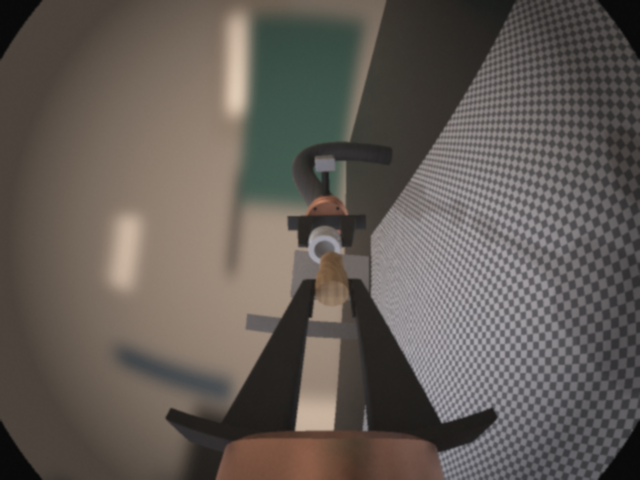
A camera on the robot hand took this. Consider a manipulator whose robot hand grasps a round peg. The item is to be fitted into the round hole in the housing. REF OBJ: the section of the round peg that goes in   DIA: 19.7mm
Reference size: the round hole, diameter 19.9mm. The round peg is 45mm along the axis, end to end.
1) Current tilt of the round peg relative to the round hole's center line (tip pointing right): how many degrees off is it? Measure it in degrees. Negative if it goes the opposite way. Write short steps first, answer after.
Tip at (331, 260)
30 mm back along its center line: (332, 281)
If it were straight, that would be at (331, 279)
The difference has a component of 0.3 px right
At about 1.36 px/mm, that's 0.3 / 1.36 = 0.2 mm
Its back end leans asin(0.2 / 30) = 0° that way
Final answer: 0
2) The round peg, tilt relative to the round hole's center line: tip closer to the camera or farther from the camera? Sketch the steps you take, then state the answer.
If it were straight, the round peg would be seen about 27° from end-on
It's seen about 32° from end-on
Its back end leans 32 - 27 = 5° farther from the camera, so its tip points closer to the camera
Final answer: closer
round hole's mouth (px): (324, 250)
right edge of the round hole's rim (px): (335, 250)
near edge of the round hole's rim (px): (324, 240)
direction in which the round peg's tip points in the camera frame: [0.03, -0.44, 0.90]
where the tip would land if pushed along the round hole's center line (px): (331, 249)
